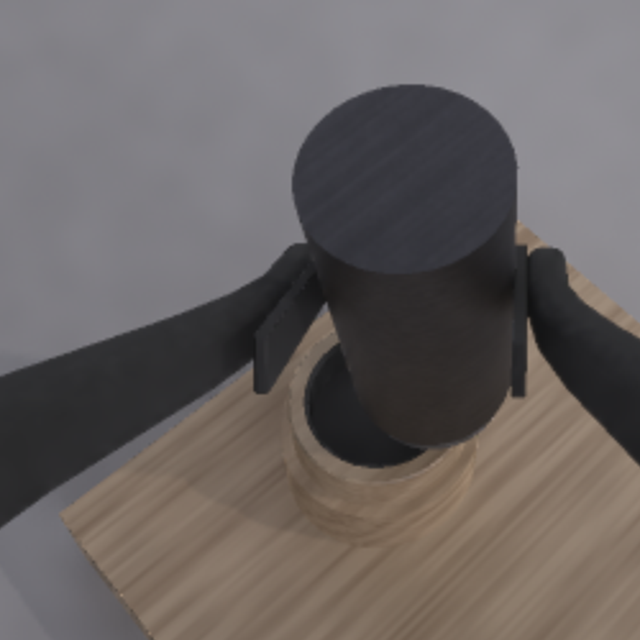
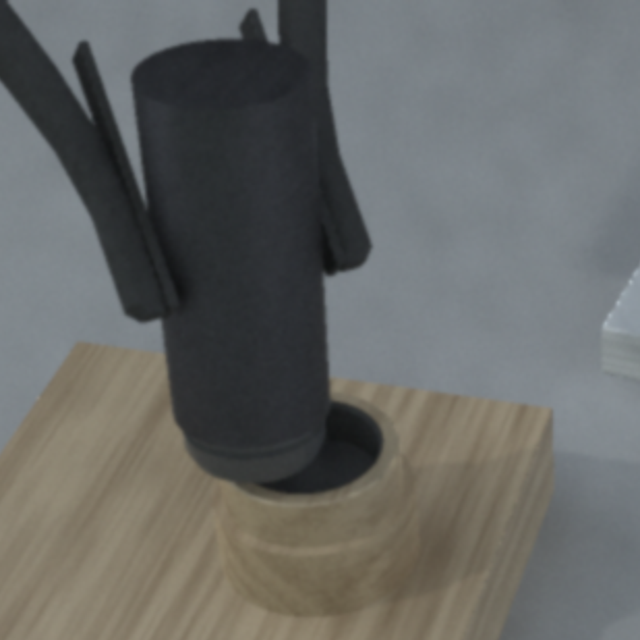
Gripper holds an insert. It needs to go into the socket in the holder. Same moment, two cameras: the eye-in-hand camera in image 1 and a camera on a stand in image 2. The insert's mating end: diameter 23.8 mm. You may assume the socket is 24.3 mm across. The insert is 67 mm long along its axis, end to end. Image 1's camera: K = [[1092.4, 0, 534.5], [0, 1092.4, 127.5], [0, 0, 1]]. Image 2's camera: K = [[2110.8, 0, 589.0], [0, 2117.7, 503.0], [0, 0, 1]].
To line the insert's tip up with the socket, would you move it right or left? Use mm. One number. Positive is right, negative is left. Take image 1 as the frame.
-9.6

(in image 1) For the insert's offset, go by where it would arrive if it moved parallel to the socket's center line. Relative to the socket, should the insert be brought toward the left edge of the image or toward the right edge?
It should be brought toward the left edge.

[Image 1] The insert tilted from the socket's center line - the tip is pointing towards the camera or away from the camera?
Away

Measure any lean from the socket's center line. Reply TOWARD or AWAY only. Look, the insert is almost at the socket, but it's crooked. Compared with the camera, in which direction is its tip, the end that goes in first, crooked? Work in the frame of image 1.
AWAY

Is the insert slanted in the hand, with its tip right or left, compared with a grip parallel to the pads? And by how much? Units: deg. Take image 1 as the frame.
0 degrees

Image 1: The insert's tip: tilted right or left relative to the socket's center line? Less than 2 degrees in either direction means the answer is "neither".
Right

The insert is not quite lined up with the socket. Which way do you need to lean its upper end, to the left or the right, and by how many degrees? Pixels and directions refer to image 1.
To the right, 5°

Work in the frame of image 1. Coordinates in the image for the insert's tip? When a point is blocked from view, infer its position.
(436,386)

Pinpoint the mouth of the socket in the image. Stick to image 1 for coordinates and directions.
(380,396)

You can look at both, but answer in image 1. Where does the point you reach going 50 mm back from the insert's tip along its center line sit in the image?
(415,244)

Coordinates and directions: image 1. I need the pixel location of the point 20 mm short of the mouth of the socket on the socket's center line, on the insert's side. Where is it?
(378,338)

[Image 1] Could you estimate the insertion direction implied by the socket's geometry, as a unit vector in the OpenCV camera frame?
[-0.09, 0.65, 0.76]

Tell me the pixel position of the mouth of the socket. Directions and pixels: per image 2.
(308,445)

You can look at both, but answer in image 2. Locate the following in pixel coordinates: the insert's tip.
(255,448)

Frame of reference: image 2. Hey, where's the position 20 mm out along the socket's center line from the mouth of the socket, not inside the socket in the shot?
(297,352)

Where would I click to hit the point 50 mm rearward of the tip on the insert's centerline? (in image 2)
(231,178)

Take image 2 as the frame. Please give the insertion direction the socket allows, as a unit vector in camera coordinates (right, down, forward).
[0.00, 0.75, 0.66]

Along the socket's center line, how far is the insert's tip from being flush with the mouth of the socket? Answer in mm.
3.6 mm

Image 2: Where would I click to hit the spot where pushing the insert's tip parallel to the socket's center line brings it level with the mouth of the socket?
(258,465)

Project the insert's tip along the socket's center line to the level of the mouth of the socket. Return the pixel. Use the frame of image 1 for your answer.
(435,396)
